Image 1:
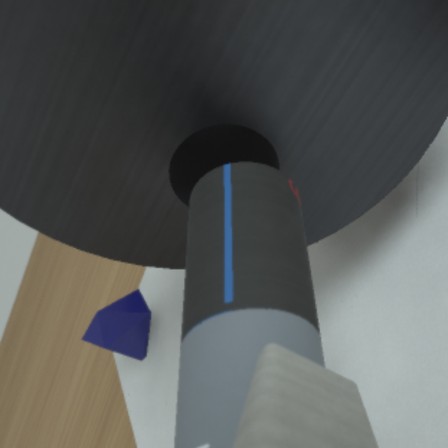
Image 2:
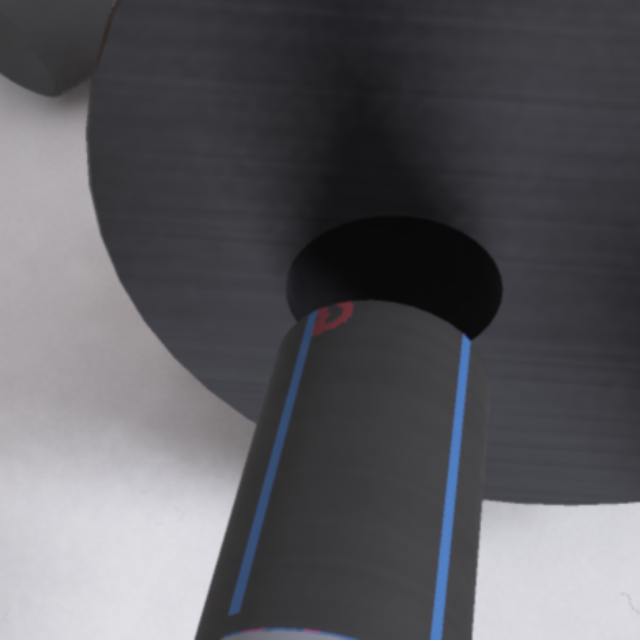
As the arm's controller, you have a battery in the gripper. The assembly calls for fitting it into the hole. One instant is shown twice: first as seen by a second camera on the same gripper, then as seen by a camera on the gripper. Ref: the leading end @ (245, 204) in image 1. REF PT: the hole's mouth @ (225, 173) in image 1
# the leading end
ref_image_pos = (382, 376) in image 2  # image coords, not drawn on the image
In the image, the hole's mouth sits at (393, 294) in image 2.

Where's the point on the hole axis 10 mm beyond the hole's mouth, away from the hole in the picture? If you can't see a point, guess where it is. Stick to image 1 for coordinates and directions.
(232, 203)
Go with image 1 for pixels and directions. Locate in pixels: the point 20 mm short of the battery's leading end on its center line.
(249, 283)
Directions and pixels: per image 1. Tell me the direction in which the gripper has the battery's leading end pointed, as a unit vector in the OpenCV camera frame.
[-0.14, -0.72, 0.68]
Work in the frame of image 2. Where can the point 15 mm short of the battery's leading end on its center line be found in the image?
(359, 503)
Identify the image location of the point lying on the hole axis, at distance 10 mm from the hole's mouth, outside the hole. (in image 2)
(393, 373)
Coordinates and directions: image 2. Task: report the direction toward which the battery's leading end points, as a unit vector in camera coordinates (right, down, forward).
[0.17, -0.64, 0.75]
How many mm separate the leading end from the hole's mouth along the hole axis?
8 mm
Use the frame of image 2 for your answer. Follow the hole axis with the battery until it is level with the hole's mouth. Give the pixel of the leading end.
(383, 317)
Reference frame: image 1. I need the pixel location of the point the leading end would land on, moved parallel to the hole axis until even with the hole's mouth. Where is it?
(240, 181)
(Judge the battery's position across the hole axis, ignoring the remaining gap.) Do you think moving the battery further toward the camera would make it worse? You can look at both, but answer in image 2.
No
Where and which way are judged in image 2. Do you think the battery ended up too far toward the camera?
No
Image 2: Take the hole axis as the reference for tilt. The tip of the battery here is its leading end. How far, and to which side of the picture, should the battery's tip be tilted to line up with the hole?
7° to the left
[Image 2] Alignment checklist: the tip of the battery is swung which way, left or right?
right
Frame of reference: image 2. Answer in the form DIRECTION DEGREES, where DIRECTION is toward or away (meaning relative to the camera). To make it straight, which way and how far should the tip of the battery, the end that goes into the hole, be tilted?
toward 5
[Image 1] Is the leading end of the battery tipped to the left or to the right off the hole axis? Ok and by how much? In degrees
Right, 8°
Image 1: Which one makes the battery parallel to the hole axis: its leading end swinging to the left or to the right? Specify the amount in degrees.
Left, 8°
